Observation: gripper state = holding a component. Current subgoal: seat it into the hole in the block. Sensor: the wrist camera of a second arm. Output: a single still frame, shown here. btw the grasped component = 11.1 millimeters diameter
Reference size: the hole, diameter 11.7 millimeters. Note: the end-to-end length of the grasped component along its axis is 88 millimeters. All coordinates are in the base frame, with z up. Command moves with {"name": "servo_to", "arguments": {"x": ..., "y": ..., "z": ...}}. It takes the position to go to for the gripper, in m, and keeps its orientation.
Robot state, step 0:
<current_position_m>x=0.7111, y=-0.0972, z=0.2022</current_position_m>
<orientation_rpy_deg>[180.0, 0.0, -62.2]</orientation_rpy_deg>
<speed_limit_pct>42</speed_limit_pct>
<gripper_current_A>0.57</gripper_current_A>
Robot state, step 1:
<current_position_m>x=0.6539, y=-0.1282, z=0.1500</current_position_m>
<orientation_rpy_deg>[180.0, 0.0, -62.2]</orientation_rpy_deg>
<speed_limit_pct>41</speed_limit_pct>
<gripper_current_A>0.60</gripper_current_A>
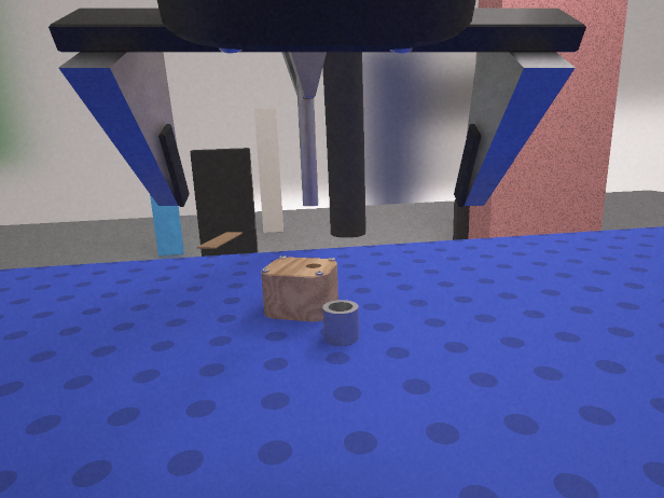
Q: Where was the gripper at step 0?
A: x=0.7111, y=-0.0972, z=0.2022
